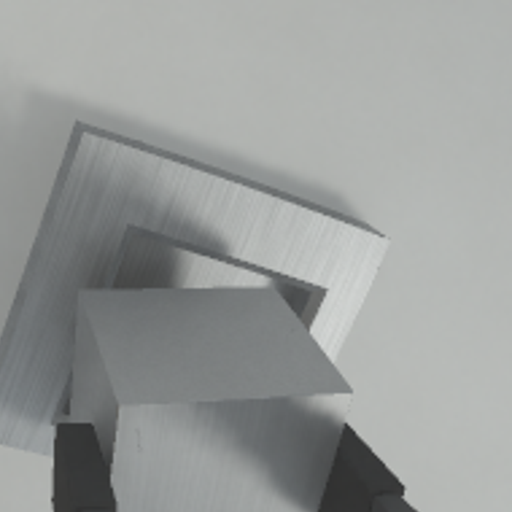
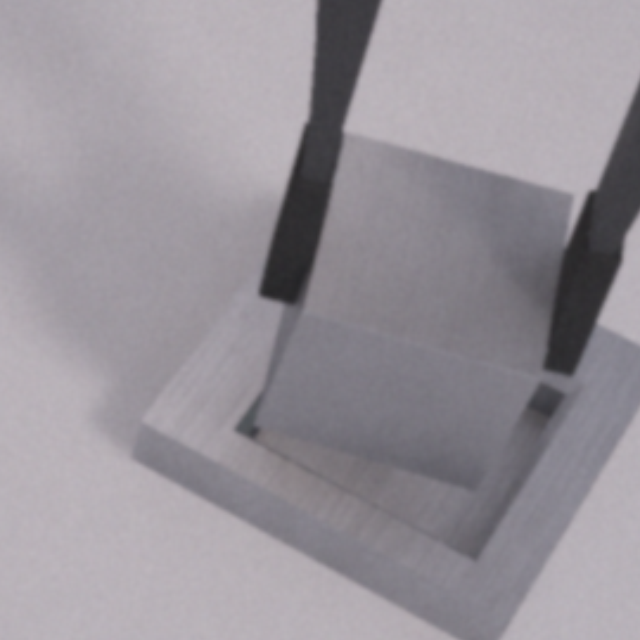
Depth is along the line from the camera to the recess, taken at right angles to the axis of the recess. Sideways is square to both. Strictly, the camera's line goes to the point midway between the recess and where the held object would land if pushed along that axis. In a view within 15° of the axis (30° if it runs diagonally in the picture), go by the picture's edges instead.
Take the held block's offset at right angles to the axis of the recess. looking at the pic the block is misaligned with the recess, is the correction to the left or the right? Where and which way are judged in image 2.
to the right

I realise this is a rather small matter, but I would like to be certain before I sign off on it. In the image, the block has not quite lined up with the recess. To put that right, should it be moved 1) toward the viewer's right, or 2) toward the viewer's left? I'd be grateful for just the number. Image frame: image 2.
1

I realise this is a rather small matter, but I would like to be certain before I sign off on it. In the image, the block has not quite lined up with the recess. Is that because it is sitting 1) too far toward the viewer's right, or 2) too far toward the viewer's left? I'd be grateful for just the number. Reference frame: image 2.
2

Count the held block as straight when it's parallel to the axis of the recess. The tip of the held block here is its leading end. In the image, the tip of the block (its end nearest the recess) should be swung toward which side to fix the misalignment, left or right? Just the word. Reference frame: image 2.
right

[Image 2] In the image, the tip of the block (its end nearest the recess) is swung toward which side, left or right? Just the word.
left

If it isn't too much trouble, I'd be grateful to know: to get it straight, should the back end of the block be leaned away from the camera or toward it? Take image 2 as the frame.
Away

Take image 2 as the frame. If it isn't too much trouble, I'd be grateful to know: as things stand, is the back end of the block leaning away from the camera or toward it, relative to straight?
Toward

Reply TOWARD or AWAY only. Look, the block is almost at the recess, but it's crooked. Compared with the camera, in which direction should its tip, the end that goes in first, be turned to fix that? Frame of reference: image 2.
TOWARD

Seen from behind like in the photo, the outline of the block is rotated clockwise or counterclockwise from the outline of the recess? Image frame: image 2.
counterclockwise
